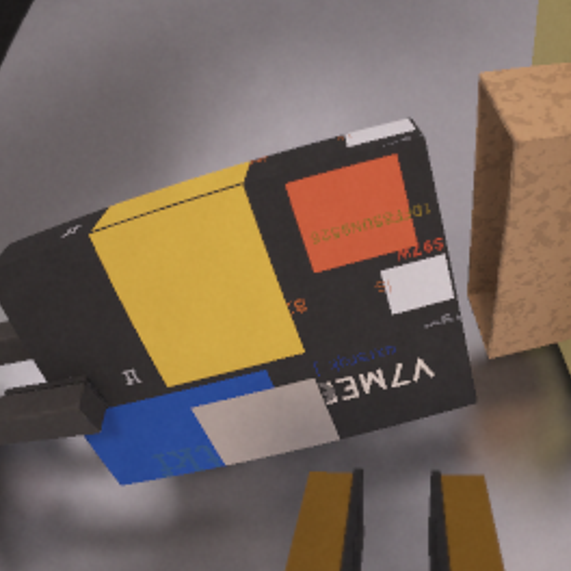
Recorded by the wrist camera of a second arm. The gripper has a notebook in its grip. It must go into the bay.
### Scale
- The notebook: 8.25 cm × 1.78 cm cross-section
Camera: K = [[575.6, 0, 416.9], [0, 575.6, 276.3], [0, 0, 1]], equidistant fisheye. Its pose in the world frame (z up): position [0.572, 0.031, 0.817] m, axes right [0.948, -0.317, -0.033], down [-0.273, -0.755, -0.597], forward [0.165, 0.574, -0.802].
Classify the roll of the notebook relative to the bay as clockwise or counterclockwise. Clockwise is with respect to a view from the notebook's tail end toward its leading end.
Counterclockwise

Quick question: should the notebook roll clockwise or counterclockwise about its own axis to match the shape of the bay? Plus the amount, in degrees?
Clockwise, 23 degrees

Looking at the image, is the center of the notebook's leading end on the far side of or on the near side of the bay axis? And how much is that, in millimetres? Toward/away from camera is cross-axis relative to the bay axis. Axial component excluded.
Unclear from this view: probably between 8 mm to the near side and 3 mm to the far side. A closer look or another angle would help.

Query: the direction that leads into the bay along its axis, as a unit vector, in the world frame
[1.00, -0.09, 0.00]

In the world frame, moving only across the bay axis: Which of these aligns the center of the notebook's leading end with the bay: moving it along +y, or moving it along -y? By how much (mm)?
+y, 7 mm

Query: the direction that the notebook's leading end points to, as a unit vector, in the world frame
[0.99, -0.08, 0.08]

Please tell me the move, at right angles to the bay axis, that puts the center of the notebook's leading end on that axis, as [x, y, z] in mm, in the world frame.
[0.7, 6.9, 2.2]

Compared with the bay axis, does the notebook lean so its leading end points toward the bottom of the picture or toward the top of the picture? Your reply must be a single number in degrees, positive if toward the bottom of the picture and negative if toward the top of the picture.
-3

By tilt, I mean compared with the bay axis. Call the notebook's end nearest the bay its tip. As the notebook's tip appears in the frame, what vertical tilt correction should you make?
Tip tilted down

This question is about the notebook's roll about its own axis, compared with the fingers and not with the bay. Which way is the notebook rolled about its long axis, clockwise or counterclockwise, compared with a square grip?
Counterclockwise

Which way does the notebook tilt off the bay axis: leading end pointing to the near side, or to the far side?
Near side

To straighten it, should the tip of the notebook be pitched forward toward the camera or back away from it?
The tip should be pitched back away from the camera.

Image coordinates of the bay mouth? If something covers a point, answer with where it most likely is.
(485, 238)

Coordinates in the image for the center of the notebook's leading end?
(448, 271)

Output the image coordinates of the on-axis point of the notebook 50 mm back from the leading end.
(269, 319)

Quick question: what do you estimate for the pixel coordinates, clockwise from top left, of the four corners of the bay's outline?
(480, 83), (514, 143), (487, 351), (468, 295)

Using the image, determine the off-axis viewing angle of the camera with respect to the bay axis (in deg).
76 degrees

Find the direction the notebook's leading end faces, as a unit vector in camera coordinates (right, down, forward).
[0.96, -0.26, 0.05]

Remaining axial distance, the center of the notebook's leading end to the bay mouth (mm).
13 mm

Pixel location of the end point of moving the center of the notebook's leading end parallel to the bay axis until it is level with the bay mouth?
(492, 262)
